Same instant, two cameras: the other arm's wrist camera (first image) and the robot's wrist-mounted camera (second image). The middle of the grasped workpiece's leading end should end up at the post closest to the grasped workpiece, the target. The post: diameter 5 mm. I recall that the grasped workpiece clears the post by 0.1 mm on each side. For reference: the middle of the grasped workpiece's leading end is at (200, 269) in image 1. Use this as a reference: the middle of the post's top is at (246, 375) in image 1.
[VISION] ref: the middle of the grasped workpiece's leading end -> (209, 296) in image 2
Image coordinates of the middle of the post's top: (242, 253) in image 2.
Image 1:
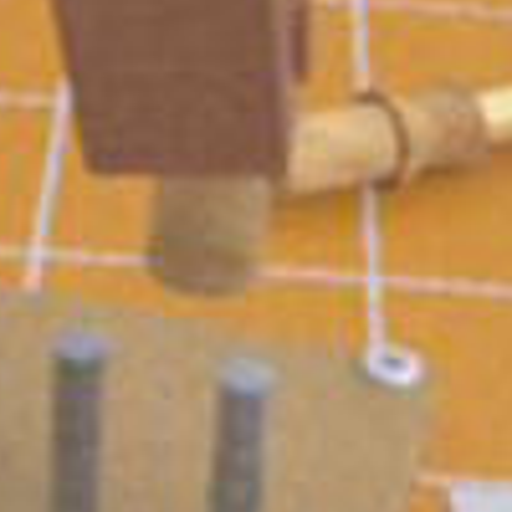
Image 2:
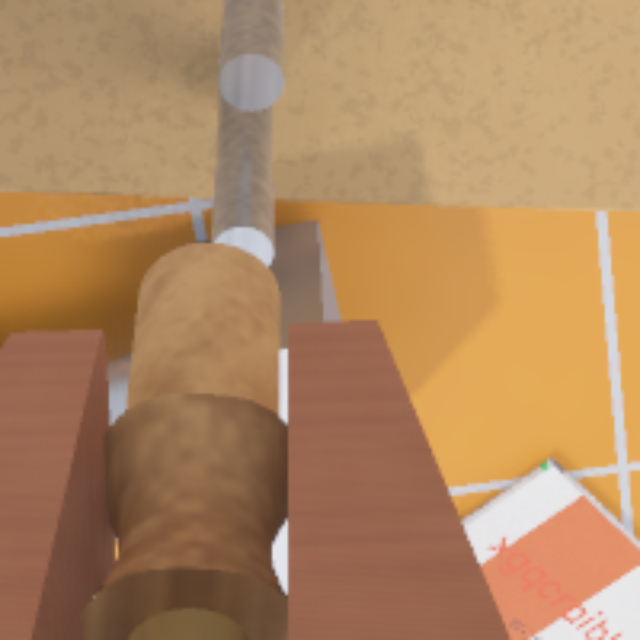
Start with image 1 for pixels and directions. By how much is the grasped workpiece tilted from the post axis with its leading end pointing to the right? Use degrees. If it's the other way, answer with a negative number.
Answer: -3
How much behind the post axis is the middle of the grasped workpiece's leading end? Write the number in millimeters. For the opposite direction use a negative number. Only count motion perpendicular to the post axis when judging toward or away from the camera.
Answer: -1.6
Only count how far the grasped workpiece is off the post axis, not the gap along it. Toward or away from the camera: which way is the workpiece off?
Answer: Toward the camera
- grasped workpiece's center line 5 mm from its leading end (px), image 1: (207, 220)
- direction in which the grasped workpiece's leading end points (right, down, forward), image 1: [-0.04, 0.76, 0.65]
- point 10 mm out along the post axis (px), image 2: (240, 334)
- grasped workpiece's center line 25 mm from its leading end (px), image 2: (193, 583)
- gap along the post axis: 11.5 mm
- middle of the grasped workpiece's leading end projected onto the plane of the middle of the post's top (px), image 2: (214, 205)
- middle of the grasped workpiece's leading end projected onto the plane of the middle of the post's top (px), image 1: (192, 379)
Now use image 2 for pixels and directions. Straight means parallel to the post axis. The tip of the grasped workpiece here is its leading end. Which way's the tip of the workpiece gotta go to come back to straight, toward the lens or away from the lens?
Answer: Away
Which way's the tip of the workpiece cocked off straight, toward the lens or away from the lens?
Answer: Toward
